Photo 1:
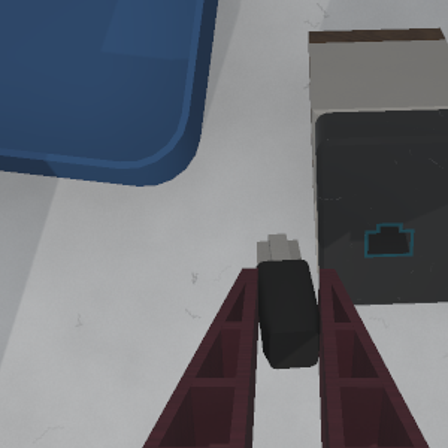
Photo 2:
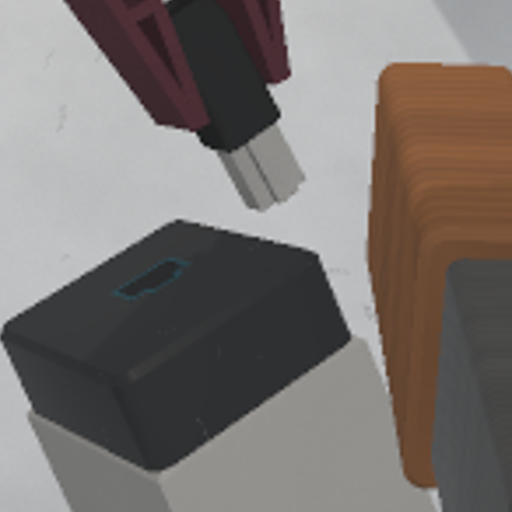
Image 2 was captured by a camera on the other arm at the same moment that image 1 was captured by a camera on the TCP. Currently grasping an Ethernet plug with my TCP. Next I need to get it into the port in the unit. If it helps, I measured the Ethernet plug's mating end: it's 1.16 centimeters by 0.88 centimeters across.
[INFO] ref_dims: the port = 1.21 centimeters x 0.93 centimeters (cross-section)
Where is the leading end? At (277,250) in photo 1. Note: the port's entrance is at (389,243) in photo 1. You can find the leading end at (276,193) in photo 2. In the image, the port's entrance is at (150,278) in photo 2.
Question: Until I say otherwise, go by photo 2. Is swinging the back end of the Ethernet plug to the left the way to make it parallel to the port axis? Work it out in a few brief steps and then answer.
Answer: Leading end at (276,193)
30 mm back along its center line: (208,68)
If it were straight, that would be at (221,60)
The difference has a component of 15.2 px to the left
At about 5.11 px/mm, that's 15.2 / 5.11 = 3.0 mm
Its back end leans asin(3.0 / 30) = 6° that way, so its leading end points to the right
Answer: No
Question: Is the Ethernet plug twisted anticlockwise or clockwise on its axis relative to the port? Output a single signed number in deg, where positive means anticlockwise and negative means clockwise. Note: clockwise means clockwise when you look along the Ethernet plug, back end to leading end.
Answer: -3
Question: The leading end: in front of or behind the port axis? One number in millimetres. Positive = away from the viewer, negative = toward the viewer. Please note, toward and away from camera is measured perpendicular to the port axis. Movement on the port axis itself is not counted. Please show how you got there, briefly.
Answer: Photo 2: leading end at (276,193), port at (150,278)
Photo 1: leading end at (277,250), port at (389,243)
Let g be the gap along the axis, d the offset away from photo 2's camera, and s the offset to the right in photo 2
s ≈ 29.0 mm
In photo 2 it looks 4.9 mm out along the axis: 0.94 g + 0.34 d - 0.02 s = 4.9
In photo 1 it looks -31.5 mm across the axis (right is positive): -0.57 d - 0.82 s = -31.5
Solving: g = 0.9 mm, d = 13.5 mm
Answer: 13.5
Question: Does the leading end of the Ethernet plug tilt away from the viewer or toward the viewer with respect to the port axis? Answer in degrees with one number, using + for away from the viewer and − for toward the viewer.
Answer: 3
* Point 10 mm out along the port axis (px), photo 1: (392,262)
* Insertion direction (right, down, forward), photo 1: [-0.04, -0.58, 0.82]
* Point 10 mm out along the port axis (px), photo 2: (130,232)
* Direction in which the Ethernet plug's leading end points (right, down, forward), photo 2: [0.44, 0.86, 0.26]
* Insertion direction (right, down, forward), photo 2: [0.36, 0.91, 0.21]
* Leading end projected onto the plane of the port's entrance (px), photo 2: (278,197)
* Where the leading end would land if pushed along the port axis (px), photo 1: (277,248)
